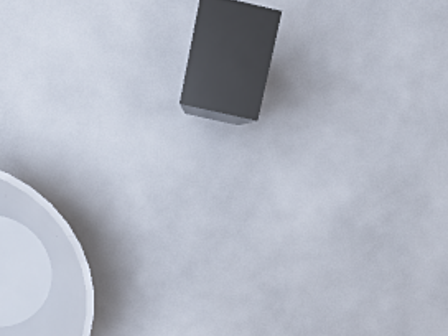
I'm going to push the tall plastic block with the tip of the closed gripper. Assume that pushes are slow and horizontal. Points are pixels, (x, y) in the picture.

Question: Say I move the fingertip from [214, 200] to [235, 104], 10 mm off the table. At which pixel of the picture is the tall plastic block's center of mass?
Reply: [223, 73]

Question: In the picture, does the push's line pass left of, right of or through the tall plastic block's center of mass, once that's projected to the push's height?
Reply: Right of it

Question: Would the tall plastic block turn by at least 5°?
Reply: Yes.
